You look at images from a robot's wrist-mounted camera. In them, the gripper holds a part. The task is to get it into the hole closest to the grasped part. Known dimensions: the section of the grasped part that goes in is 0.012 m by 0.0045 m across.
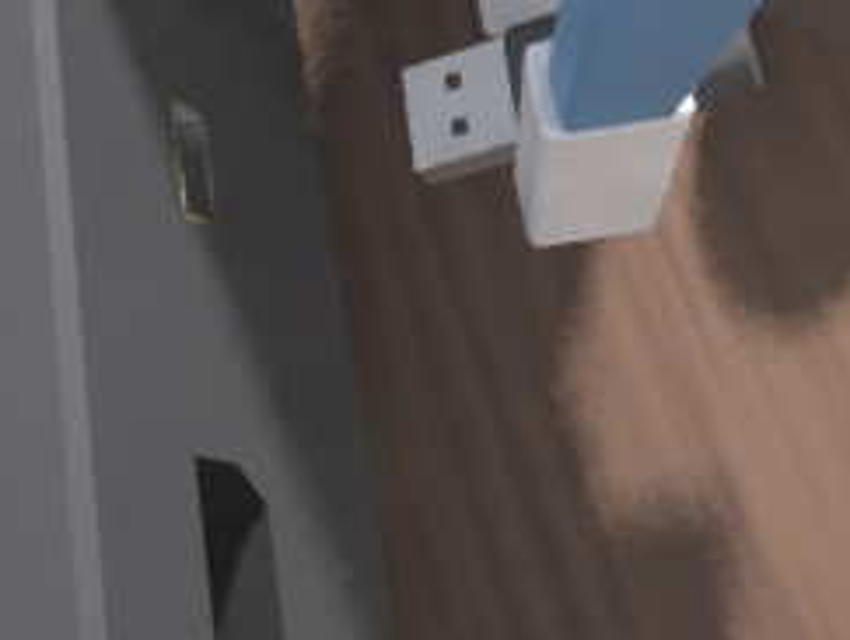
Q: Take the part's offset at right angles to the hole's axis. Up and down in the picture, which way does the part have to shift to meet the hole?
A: Up

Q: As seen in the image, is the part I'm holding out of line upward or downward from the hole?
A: downward

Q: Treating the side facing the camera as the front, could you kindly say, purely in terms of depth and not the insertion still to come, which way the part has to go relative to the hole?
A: Toward the front

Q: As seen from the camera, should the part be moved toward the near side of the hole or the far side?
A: near
